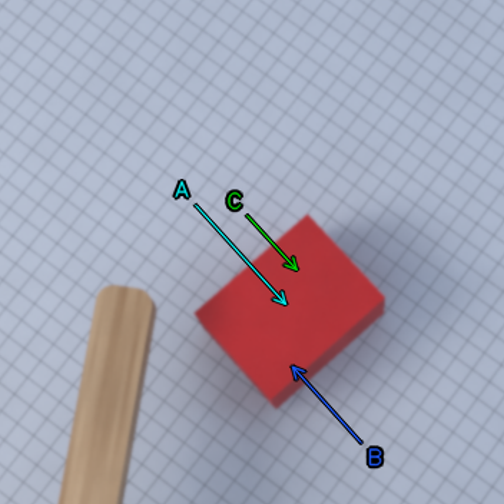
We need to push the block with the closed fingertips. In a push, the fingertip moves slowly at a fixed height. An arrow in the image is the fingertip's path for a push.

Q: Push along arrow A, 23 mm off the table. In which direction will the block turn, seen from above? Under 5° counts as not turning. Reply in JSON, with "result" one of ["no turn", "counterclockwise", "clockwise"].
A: {"result": "no turn"}
